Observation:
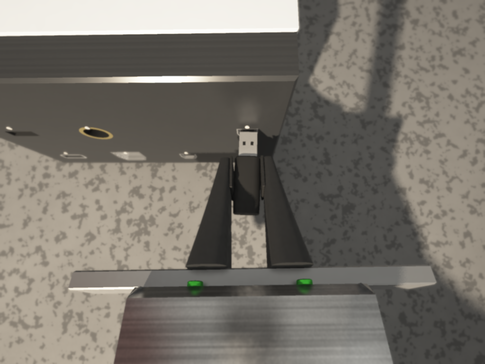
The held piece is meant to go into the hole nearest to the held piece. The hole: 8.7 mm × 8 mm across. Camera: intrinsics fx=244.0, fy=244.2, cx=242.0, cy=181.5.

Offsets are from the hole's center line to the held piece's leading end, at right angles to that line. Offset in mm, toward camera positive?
2.6 mm
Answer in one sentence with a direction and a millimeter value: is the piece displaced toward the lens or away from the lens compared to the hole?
It is displaced 2.6 mm toward the lens.
